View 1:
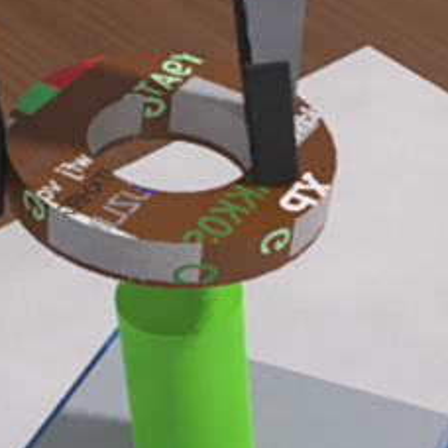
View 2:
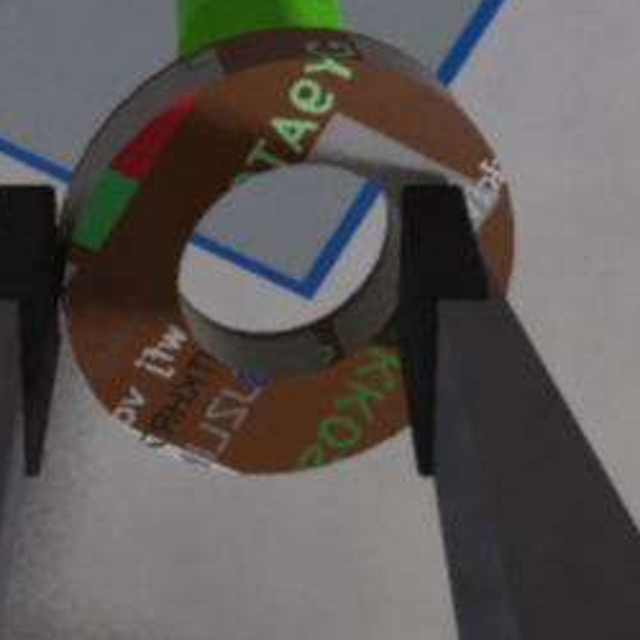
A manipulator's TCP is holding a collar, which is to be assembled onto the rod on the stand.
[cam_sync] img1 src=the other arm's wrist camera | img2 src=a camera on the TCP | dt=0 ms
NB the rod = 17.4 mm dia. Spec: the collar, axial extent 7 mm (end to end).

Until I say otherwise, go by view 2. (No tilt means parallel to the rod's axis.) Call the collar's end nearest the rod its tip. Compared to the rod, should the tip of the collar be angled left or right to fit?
Right.
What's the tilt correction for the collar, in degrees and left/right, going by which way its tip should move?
9.4° right
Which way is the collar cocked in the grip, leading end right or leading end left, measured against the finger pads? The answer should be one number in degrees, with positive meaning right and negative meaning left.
-11.6
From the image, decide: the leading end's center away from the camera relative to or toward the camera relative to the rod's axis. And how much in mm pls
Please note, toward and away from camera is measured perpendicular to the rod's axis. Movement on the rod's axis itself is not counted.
Away, 6 mm
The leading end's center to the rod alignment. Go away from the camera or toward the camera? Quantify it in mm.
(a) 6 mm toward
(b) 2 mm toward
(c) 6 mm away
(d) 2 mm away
a
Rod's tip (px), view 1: (178, 293)
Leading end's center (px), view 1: (167, 187)
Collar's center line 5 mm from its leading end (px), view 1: (171, 153)
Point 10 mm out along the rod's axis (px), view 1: (172, 234)
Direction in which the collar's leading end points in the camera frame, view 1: [-0.08, 0.72, 0.69]
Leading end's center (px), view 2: (277, 230)
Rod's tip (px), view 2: (262, 59)
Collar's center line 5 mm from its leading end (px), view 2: (290, 261)
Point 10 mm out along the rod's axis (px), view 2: (268, 106)
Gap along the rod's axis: 22 mm
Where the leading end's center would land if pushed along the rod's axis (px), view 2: (263, 112)
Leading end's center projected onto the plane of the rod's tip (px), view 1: (181, 321)
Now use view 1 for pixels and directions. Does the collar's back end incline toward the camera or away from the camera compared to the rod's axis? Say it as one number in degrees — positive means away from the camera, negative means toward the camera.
+0.4
